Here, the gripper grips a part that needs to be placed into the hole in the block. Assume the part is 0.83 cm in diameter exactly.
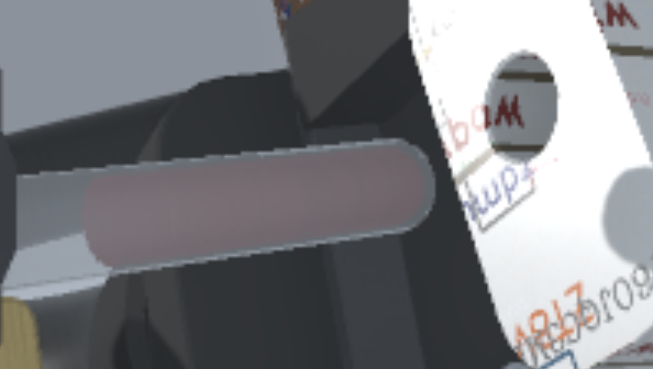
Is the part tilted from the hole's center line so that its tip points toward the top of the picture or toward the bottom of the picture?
up

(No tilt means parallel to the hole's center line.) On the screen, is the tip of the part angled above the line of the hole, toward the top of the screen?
Yes

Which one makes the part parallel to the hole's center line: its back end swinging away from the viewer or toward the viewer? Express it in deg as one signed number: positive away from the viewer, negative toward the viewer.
+10

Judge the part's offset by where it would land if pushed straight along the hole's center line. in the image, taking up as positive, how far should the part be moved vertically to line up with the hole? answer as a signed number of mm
+7.4 mm

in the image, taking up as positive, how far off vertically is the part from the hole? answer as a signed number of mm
-7.4 mm
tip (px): (404, 184)
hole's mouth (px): (519, 107)
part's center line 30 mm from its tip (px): (127, 218)
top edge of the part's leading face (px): (403, 142)
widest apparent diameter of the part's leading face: 83 px
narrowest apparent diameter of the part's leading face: 60 px
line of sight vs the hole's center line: 51°
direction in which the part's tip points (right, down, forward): [0.83, -0.10, 0.56]
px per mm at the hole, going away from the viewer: 7.1
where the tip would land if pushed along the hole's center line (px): (519, 186)
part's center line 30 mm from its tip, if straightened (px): (94, 178)
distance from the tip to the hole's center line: 7.4 mm
